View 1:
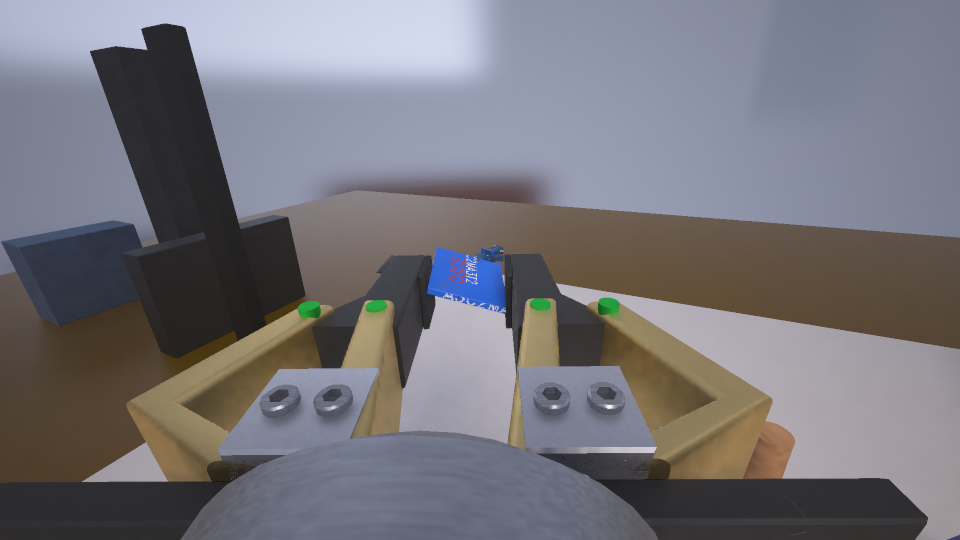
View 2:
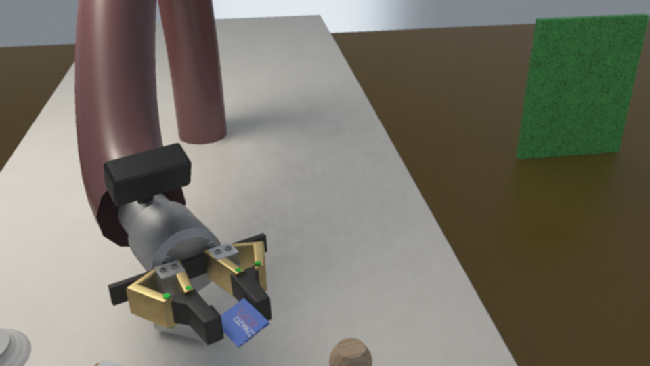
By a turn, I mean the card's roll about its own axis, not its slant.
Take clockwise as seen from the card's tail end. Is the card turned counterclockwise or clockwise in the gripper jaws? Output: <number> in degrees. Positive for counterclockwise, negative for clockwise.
-19
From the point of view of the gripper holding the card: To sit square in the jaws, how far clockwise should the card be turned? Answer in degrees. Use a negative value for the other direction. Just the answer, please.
-19
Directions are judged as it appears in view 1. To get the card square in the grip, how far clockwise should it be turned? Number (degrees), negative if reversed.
-19
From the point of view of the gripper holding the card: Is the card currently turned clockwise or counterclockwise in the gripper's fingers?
clockwise
